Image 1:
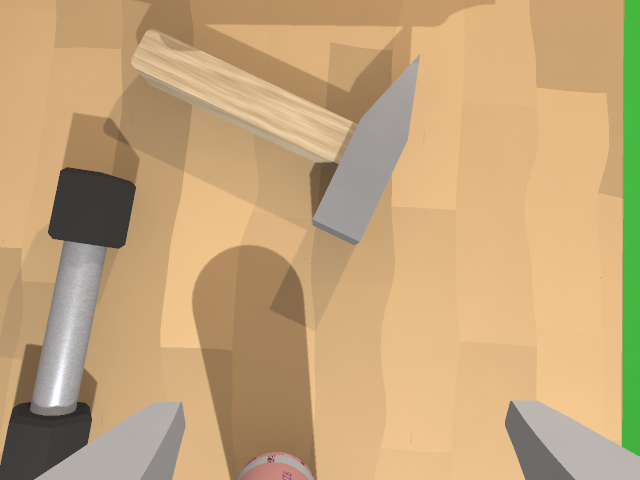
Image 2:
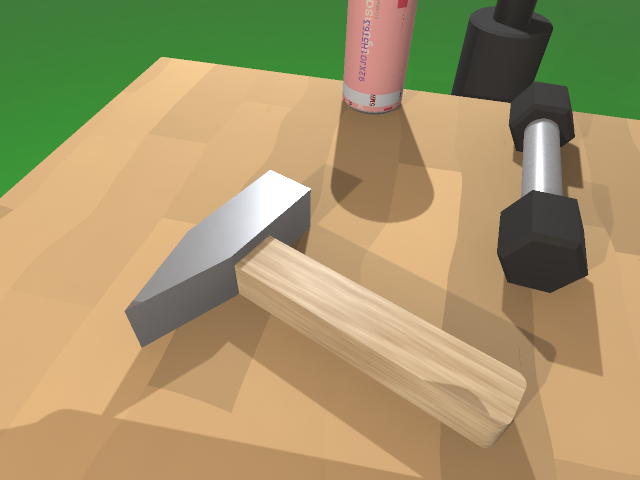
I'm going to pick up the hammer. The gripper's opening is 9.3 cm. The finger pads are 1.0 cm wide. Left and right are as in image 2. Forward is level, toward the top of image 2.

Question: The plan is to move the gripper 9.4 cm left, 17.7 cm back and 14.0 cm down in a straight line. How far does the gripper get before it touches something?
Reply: All the way
